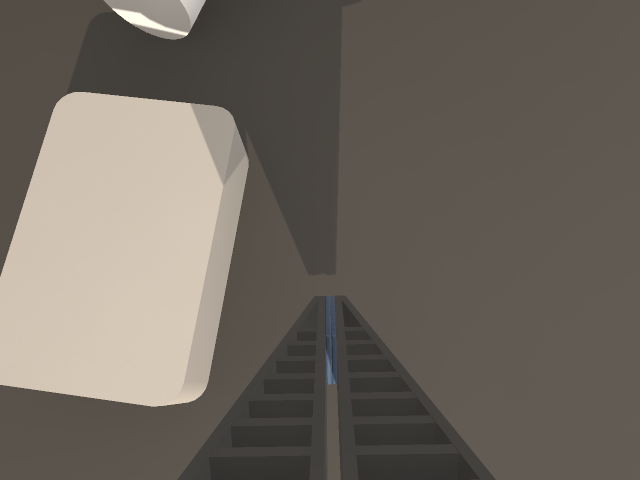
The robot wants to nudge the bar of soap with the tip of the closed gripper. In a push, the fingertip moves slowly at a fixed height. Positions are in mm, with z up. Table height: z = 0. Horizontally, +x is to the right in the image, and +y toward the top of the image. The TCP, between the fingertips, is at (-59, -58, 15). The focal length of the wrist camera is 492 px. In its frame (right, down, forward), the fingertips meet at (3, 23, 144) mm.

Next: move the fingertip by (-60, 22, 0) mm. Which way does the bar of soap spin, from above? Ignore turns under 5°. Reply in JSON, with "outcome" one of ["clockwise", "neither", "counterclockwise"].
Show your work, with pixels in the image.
The push goes from (330, 317) to (136, 244).
In the image, it goes mostly left.
The center of mass is at (131, 246).
The push's line passes through the center of mass.
Pushing left, through the center of mass, slides it with almost no turn.
Answer: {"outcome": "neither"}
